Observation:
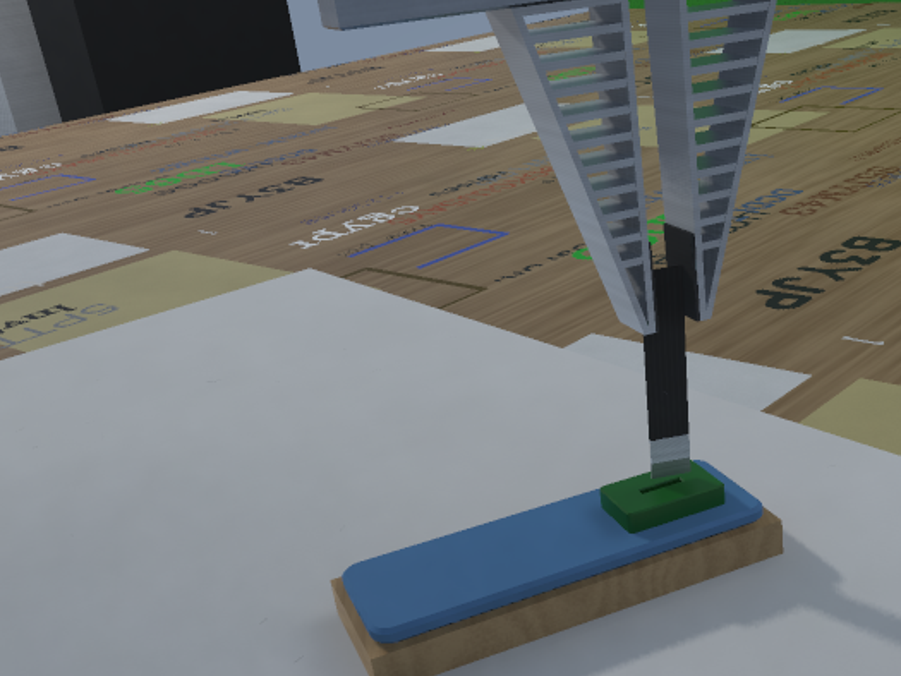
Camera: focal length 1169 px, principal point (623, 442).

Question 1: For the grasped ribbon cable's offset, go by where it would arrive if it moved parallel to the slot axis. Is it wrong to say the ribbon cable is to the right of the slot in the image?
No

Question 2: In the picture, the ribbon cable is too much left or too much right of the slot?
Too much right

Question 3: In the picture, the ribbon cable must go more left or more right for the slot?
More left

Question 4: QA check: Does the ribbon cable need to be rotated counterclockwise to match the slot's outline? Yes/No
Yes

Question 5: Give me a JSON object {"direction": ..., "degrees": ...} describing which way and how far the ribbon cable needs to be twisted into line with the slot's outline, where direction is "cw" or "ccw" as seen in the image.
{"direction": "ccw", "degrees": 13}

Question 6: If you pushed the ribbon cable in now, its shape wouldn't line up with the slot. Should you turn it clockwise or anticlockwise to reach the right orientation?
Turn it anticlockwise.

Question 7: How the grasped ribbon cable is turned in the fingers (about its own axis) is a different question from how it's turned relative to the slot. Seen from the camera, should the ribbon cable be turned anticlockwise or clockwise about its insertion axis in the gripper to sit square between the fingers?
Anticlockwise

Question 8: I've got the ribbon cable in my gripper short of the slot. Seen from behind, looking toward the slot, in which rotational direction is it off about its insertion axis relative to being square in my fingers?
Clockwise

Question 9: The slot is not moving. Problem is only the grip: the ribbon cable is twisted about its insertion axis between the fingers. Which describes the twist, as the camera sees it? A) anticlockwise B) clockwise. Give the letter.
B

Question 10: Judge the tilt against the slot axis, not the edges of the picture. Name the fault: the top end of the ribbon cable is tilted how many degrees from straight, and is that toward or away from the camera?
6 degrees toward the camera

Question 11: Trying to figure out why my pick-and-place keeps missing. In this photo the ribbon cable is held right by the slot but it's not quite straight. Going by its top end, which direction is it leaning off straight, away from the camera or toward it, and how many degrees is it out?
Toward the camera, 6°

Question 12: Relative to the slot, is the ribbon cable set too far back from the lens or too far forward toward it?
Too far back from the lens, 2.4 mm.

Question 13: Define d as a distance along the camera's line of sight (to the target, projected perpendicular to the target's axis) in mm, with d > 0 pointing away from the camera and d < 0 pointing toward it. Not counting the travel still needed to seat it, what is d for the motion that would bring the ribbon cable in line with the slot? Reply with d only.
-2.4

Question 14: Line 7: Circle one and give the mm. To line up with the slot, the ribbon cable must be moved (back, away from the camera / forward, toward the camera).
Forward, toward the camera, 2.4 mm

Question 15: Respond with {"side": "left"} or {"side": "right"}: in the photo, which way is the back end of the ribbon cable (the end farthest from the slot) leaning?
{"side": "right"}
